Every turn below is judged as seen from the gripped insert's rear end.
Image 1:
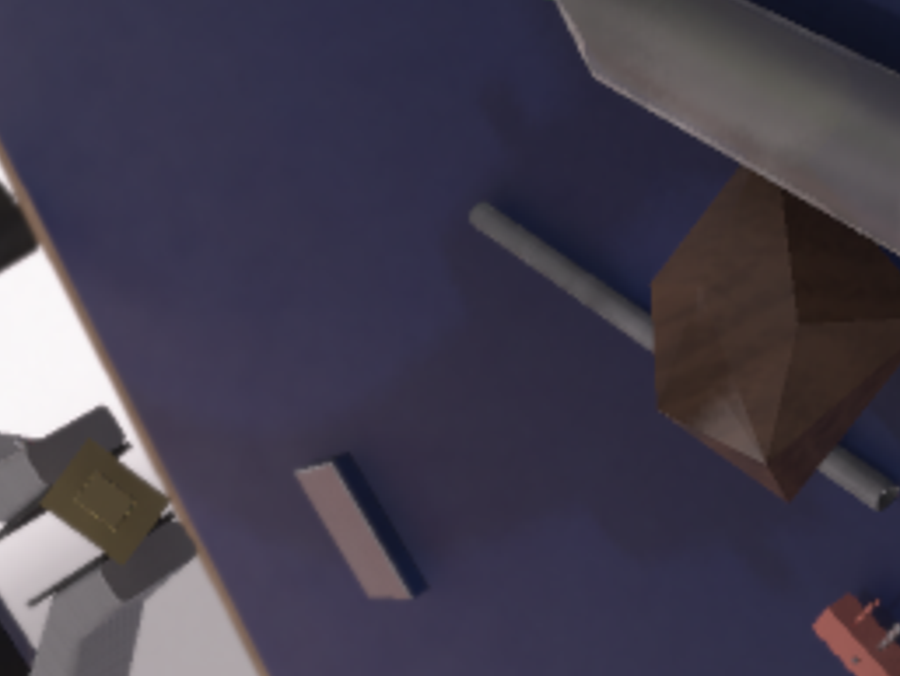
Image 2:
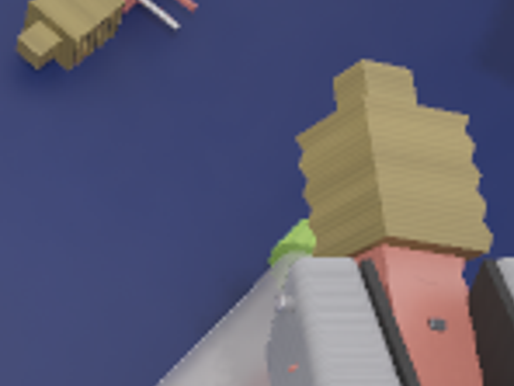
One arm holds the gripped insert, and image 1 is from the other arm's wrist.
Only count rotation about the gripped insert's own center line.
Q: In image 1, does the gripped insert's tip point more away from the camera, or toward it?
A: Toward
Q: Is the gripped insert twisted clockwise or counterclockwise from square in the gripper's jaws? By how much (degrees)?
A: Clockwise, 21°
